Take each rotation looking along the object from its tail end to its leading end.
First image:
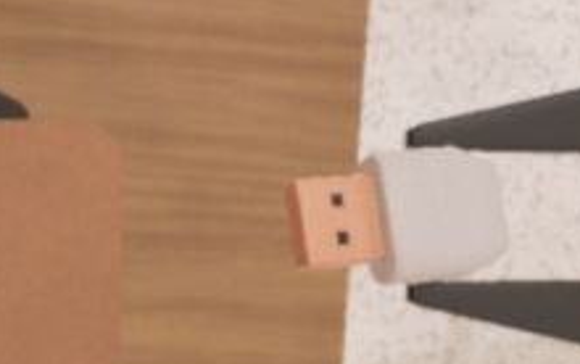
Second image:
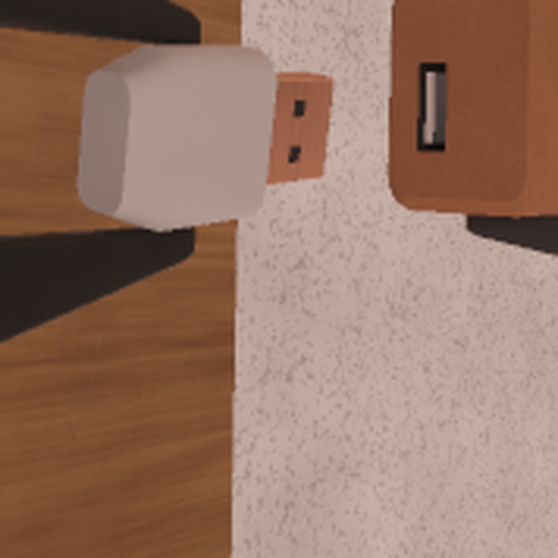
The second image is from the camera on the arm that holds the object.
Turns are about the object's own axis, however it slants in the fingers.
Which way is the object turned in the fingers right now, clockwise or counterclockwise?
clockwise
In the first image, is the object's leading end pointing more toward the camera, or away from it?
toward
